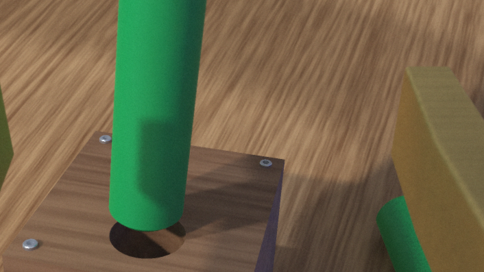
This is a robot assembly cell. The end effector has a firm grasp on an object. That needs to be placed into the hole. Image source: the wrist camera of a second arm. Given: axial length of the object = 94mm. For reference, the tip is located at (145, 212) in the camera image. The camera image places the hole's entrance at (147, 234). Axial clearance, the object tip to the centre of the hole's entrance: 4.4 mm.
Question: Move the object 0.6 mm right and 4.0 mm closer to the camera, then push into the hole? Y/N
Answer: No. Swing the object's rear end 4° left, pivoting on its tip. Then make that move, and push it straight in.
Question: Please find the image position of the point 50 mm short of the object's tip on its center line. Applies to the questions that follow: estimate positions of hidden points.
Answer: (159, 48)
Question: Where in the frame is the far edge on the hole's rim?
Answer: (147, 212)
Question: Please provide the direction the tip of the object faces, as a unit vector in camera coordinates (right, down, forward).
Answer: [-0.11, 0.85, 0.52]
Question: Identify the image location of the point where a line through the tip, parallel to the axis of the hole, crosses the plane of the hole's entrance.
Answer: (145, 225)
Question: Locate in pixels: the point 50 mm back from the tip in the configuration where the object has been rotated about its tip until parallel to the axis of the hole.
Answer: (145, 45)
